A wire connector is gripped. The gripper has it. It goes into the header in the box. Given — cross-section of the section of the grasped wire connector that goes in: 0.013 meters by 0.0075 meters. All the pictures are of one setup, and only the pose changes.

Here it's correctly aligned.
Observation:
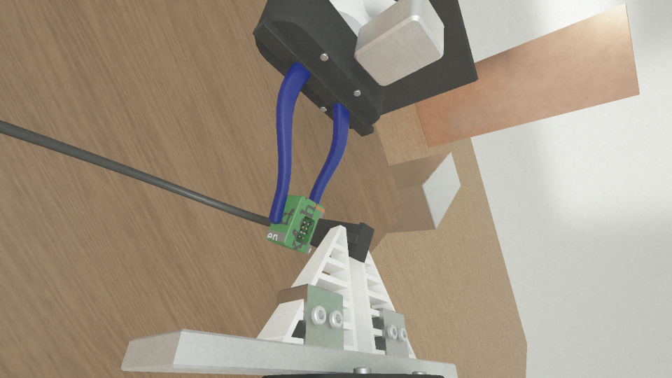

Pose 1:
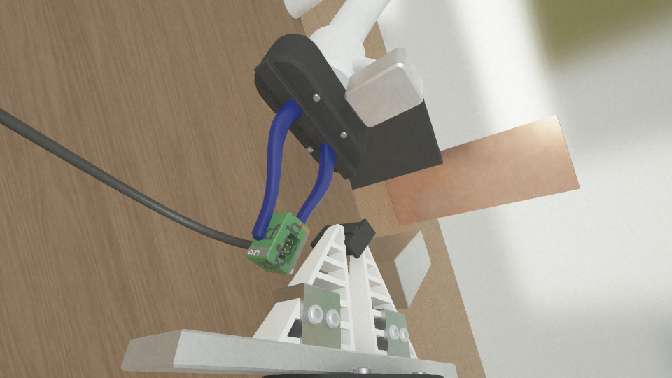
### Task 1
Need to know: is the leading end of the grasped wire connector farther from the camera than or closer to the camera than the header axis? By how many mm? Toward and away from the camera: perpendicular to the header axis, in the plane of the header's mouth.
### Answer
9.5 mm farther
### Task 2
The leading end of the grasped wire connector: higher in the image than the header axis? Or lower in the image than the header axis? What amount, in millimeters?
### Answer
4.3 mm higher
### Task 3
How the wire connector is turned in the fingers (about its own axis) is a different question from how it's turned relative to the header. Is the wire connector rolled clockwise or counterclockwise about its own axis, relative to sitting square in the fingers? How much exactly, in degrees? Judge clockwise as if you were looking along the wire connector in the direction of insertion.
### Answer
28° clockwise
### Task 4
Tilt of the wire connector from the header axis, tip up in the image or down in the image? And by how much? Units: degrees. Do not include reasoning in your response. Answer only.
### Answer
2° down

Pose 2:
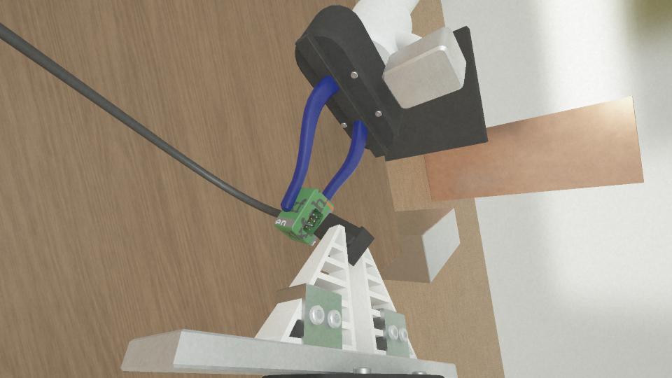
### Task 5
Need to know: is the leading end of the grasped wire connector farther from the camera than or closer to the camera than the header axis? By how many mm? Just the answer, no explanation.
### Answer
1.2 mm closer
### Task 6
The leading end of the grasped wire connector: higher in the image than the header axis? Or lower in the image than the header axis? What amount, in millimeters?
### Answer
0.9 mm lower
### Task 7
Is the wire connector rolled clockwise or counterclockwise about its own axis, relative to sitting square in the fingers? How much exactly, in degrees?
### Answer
12° clockwise
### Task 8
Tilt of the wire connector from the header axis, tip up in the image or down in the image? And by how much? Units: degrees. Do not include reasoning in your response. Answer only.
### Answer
11° up

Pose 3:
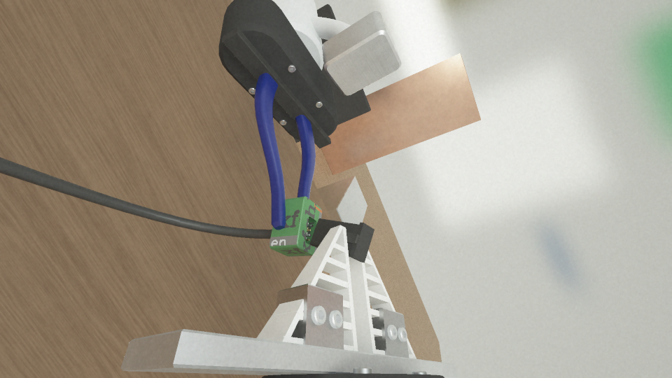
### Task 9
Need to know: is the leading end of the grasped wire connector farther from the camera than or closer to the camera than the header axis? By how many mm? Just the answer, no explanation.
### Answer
1.4 mm closer
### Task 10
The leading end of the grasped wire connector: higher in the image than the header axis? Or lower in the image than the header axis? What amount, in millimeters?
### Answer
1.3 mm lower
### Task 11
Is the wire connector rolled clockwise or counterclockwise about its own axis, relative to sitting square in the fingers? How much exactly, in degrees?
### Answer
0°
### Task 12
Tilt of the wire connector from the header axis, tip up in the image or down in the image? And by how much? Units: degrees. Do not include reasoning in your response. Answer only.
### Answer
11° up

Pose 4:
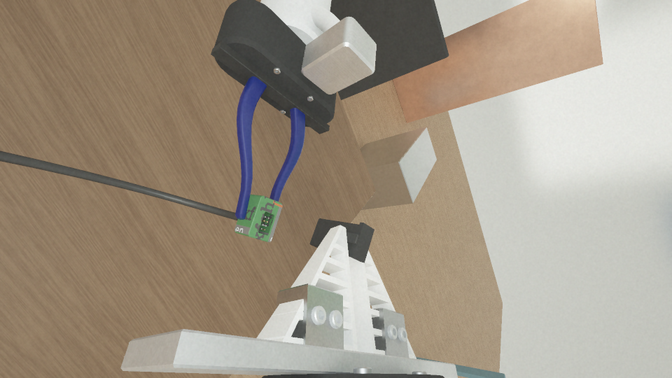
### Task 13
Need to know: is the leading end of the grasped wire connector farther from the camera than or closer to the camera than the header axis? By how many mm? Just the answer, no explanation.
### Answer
7.5 mm closer
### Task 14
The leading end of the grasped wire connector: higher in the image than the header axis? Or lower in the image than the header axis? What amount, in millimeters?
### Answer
0.8 mm higher
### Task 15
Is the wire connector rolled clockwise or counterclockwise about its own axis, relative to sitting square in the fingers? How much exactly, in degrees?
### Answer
0°
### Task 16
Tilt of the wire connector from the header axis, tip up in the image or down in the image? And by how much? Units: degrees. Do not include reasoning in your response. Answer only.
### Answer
0°
